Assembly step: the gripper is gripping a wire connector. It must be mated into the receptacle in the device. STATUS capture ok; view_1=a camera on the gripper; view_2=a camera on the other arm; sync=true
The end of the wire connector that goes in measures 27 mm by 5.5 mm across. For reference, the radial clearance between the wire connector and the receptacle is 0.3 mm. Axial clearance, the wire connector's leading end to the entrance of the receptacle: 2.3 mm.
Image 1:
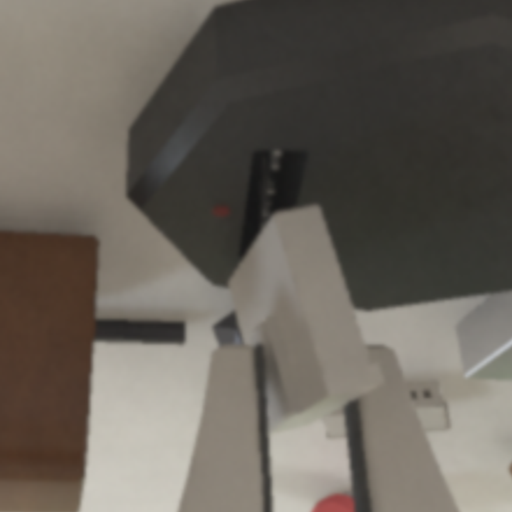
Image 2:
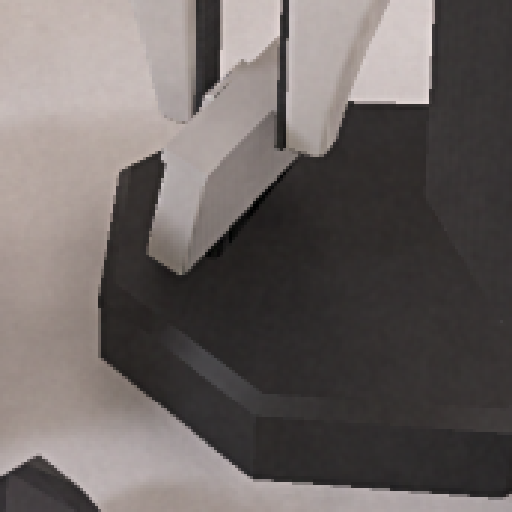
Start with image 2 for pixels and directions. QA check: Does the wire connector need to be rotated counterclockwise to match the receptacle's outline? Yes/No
Yes
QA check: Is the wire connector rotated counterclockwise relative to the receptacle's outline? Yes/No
No
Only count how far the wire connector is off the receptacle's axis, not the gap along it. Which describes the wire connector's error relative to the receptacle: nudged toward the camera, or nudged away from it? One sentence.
It's nudged toward the camera.
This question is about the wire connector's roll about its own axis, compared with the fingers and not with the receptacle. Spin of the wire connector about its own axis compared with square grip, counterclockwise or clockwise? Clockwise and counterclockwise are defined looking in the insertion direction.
clockwise
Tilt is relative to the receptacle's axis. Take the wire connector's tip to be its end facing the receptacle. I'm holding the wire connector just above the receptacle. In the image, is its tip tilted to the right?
No
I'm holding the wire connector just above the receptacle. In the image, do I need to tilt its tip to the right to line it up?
Yes
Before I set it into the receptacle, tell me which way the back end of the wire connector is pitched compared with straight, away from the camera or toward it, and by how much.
Toward the camera by 13°
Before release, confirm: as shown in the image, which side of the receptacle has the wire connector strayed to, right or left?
Left
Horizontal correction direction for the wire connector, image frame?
right
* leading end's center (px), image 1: (268, 246)
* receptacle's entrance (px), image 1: (270, 209)
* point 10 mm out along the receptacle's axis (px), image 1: (275, 289)
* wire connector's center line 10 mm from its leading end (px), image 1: (292, 327)
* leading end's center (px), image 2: (224, 202)
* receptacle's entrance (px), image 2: (241, 194)
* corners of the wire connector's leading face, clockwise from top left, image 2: (263, 132), (300, 153), (182, 278), (143, 254)
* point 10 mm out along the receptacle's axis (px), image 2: (243, 128)
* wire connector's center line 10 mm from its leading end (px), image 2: (239, 148)
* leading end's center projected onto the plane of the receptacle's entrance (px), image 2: (224, 217)
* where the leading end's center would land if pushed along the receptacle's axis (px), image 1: (267, 229)
